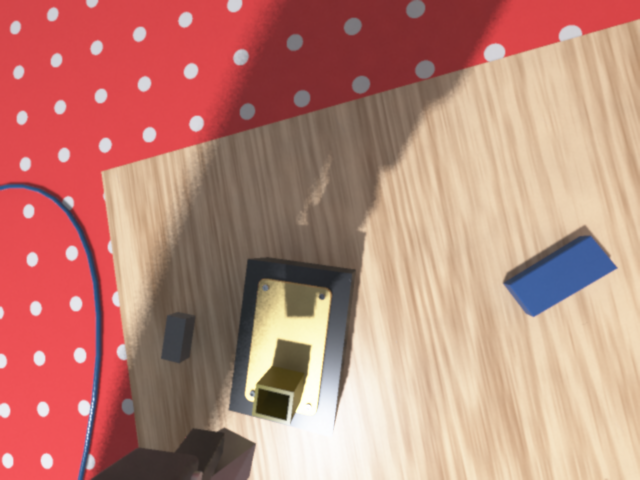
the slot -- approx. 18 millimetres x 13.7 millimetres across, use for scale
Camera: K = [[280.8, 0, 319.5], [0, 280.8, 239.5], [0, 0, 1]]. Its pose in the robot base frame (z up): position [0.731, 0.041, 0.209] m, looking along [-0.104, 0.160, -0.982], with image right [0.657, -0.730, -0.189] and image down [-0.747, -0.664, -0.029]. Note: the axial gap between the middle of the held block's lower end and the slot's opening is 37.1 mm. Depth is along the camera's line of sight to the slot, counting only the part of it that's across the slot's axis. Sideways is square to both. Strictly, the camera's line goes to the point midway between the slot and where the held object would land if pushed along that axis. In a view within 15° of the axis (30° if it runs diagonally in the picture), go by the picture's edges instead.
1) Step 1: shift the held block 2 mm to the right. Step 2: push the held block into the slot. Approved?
Not yet. Tilt the held block's rear end 16° to the right and 2° further from the camera, pivoting on its tip. Then make that move, and guide it straight in.

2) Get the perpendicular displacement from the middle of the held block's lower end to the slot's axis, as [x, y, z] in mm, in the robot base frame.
[0.3, -1.7, 0.0]

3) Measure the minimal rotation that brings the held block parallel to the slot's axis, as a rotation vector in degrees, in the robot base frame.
[16, 0, 0]

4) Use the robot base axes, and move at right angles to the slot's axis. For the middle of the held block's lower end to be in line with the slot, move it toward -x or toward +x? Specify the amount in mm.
0 mm

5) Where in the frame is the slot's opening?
(272, 404)

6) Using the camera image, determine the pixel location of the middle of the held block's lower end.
(236, 451)

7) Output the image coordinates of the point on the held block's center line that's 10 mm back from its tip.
(219, 463)

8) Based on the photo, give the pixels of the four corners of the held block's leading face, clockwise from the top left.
(224, 426), (256, 443), (249, 477), (217, 458)

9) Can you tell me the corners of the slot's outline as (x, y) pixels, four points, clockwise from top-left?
(258, 387), (290, 395), (286, 421), (255, 413)

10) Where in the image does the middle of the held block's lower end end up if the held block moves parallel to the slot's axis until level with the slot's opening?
(269, 402)

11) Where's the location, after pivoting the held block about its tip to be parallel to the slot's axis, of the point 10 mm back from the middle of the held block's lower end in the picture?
(224, 470)
